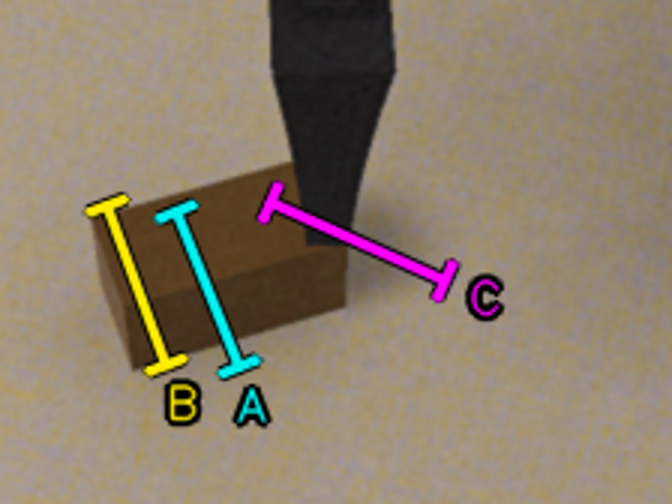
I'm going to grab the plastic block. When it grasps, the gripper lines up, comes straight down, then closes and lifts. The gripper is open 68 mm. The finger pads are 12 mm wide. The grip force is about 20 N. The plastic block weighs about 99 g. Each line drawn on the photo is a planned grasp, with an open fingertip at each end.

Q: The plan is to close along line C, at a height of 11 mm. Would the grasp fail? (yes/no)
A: yes
